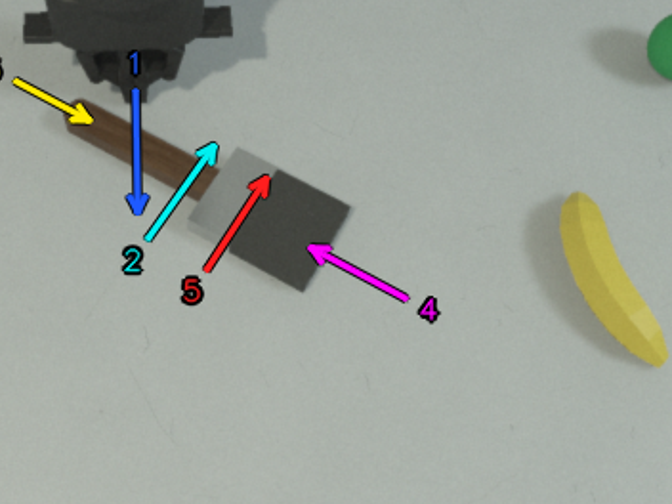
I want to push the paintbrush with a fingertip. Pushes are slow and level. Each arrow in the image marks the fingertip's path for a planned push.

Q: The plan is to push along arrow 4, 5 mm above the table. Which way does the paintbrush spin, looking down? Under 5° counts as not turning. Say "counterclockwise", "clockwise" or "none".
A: none
